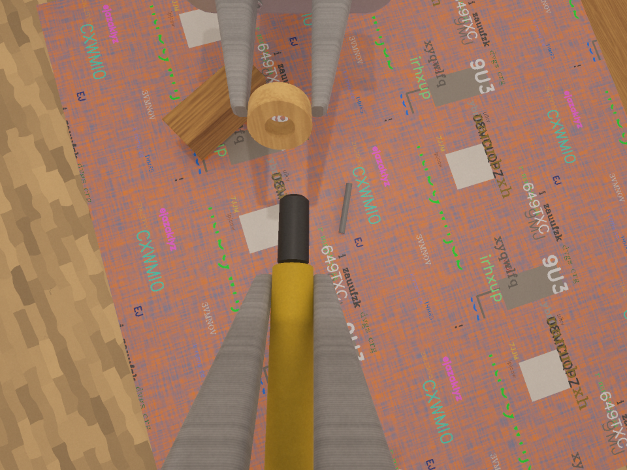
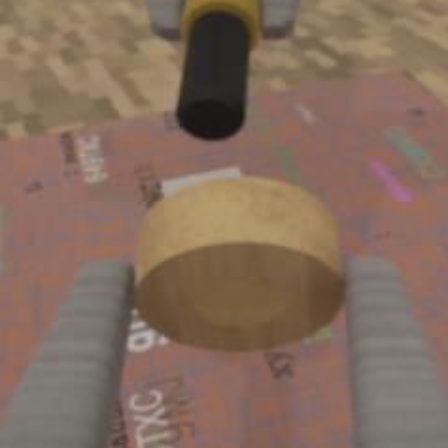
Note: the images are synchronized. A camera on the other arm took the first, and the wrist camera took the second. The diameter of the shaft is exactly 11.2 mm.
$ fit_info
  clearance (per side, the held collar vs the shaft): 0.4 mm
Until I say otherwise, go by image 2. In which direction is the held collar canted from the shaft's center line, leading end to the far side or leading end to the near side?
Near side
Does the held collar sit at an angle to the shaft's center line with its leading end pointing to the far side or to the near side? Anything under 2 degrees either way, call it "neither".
Near side
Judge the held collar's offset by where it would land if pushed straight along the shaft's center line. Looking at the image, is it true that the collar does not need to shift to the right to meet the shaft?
Yes
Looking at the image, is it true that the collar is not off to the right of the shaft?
No
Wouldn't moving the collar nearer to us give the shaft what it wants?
No
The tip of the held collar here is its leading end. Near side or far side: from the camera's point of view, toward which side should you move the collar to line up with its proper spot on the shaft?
Far side
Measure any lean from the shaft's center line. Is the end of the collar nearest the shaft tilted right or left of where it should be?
left
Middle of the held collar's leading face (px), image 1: (280, 127)
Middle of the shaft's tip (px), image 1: (294, 198)
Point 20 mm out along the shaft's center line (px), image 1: (295, 152)
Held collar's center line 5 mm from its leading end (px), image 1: (280, 118)
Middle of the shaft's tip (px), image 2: (210, 120)
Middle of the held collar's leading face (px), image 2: (239, 237)
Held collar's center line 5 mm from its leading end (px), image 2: (239, 270)
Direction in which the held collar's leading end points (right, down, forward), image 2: [-0.06, -0.75, 0.66]
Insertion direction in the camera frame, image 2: [-0.01, -0.63, 0.77]
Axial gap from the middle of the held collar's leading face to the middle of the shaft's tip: 29.1 mm
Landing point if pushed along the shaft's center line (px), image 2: (247, 104)
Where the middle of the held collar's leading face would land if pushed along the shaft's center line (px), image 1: (277, 195)
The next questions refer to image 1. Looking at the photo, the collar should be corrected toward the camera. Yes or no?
No
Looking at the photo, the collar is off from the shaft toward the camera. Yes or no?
Yes
